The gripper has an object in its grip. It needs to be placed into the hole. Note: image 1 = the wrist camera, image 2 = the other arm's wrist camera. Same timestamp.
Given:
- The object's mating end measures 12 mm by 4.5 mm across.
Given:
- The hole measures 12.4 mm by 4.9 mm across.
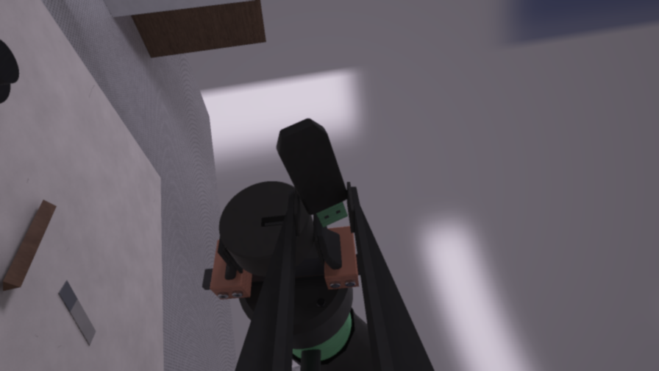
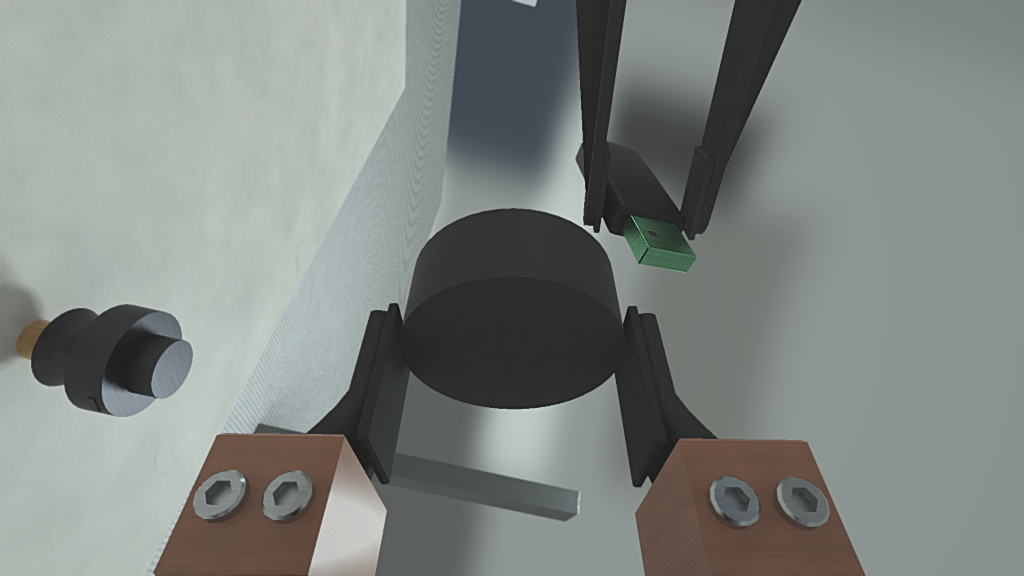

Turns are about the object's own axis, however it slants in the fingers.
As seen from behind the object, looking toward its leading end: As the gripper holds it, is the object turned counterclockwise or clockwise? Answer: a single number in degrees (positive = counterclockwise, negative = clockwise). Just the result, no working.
17
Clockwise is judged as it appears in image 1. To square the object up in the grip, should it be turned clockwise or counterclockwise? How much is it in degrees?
clockwise, 17°
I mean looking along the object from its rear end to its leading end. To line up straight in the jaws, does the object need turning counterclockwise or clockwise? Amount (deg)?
clockwise, 17°
